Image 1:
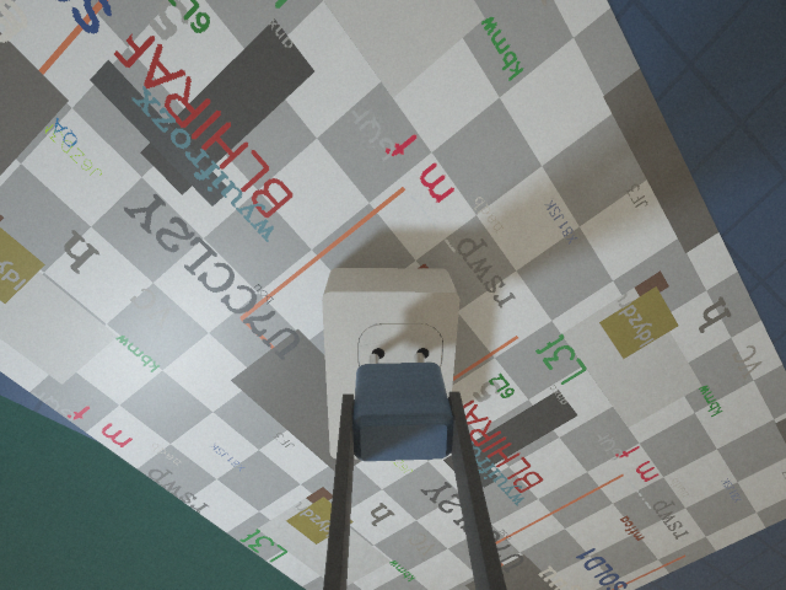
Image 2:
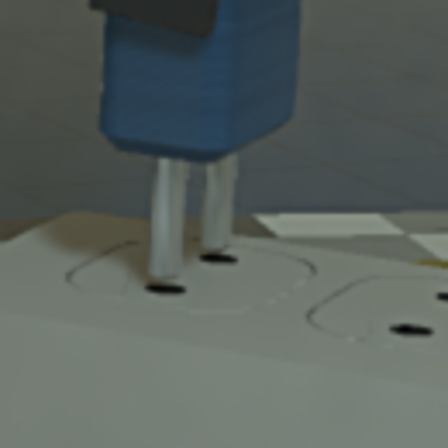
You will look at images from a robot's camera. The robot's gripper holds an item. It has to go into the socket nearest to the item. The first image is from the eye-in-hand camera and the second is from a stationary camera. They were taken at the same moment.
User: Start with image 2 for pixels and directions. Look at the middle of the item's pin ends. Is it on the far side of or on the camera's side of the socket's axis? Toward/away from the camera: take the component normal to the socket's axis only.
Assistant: camera's side
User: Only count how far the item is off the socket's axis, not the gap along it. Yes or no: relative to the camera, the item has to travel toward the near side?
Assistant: No
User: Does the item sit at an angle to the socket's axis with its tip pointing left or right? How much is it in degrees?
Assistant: left, 0.6°
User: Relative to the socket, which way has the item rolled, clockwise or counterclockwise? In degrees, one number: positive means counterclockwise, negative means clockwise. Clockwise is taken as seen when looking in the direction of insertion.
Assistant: 1.3
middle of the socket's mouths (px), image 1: (400, 353)
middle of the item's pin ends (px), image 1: (396, 356)
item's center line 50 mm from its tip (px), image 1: (403, 442)
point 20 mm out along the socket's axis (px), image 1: (403, 380)
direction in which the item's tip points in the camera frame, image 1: [-0.04, -0.40, 0.91]
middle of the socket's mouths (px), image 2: (192, 273)
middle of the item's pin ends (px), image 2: (190, 261)
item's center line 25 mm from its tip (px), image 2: (201, 79)
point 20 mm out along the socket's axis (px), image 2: (199, 129)
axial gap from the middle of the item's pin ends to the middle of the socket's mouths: 2.2 mm
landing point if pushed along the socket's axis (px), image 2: (189, 276)
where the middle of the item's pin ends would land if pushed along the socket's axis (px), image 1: (396, 354)
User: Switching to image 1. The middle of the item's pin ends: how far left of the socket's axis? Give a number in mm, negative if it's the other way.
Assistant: 1.9
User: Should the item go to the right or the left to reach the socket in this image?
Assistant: The right
